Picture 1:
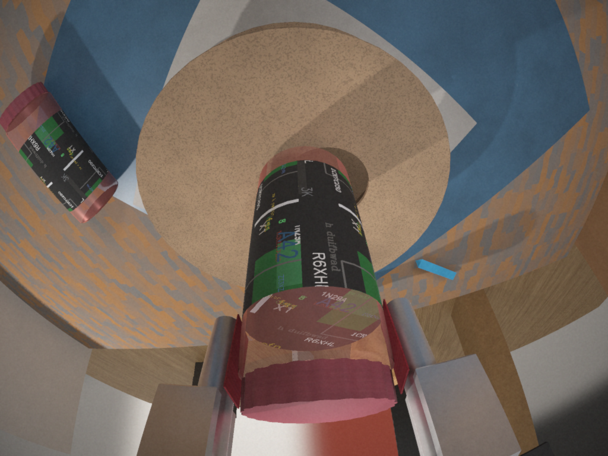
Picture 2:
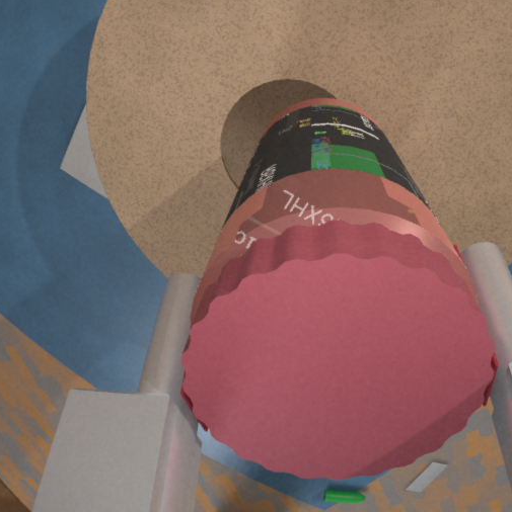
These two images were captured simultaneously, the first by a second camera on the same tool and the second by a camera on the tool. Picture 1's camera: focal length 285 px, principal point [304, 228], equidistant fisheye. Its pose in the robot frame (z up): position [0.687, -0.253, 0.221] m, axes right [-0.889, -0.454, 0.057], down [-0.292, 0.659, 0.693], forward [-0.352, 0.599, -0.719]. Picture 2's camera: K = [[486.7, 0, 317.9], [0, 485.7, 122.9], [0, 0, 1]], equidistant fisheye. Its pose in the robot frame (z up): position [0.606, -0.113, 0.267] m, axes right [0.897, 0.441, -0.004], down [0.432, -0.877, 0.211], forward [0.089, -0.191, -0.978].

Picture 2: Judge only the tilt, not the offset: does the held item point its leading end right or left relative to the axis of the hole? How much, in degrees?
Left, 1°

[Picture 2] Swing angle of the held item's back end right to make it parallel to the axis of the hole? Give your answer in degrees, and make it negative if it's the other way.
-1

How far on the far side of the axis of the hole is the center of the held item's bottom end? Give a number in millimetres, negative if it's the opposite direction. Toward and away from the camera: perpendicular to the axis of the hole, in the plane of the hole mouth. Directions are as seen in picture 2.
4.0

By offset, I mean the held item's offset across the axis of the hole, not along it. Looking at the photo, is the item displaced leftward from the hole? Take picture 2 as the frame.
No

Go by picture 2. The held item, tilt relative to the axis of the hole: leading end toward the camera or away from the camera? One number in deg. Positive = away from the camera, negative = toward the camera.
0
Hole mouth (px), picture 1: [325, 186]
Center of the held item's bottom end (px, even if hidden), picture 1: [303, 184]
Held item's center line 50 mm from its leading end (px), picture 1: [307, 243]
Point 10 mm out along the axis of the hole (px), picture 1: [327, 195]
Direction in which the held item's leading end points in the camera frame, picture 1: [-0.04, -0.69, 0.72]
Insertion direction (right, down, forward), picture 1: [-0.06, -0.69, 0.72]
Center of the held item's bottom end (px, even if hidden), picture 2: [323, 164]
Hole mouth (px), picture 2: [288, 148]
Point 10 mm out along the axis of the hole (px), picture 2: [286, 154]
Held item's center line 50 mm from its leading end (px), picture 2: [326, 210]
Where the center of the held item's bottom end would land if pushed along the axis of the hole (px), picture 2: [323, 160]
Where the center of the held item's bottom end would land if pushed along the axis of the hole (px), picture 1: [303, 179]
